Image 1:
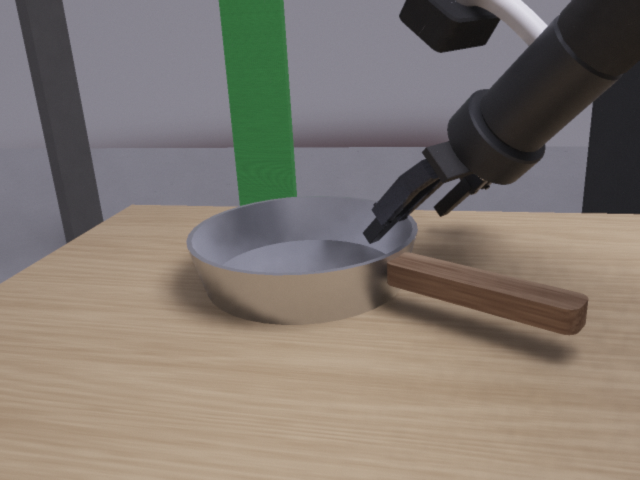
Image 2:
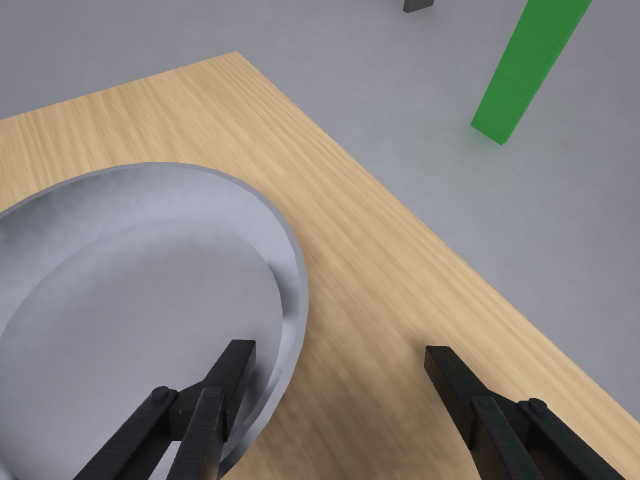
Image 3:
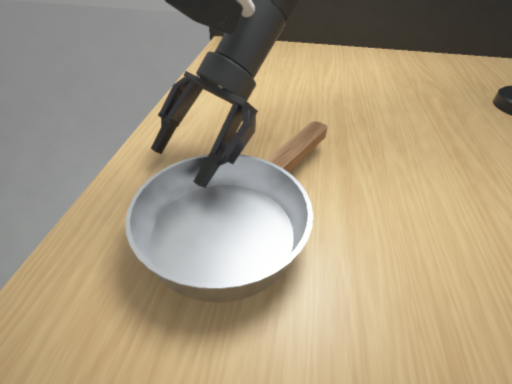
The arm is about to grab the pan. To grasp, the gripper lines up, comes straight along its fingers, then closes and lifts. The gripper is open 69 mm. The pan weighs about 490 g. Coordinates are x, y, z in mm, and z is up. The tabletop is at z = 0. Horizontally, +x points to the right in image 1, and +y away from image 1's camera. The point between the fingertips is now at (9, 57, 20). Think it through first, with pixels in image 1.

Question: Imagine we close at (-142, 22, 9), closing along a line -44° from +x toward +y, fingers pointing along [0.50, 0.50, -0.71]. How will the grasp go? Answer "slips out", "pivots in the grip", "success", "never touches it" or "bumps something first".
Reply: Open fingertips: (176, 252) and (232, 275)
Their height above the table: 9 mm
Way in: a finger hits the pan at (196, 256).
Answer: bumps something first
